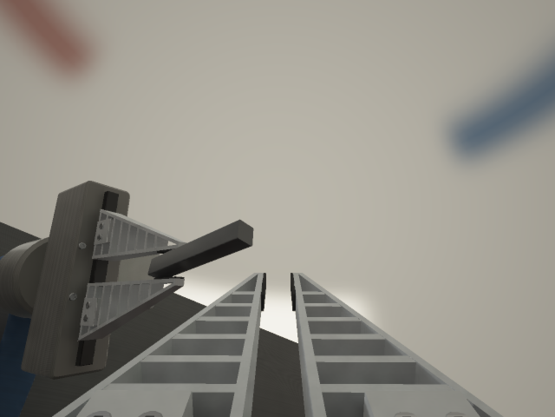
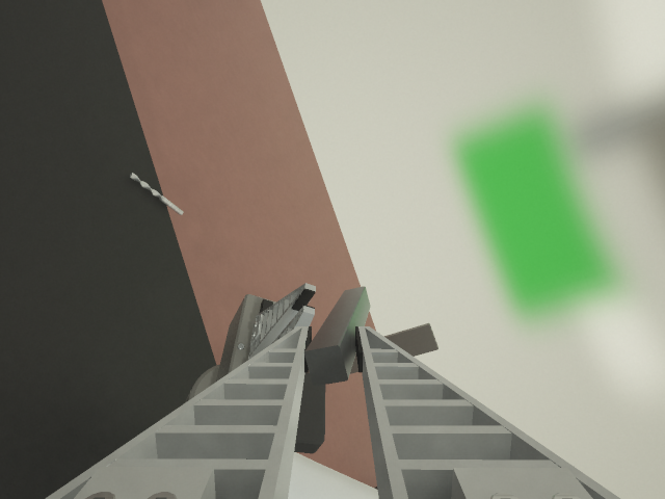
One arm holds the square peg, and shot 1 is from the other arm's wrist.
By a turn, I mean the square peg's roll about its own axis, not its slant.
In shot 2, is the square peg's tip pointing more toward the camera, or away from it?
Away
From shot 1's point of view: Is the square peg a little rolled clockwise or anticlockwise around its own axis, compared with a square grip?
Clockwise
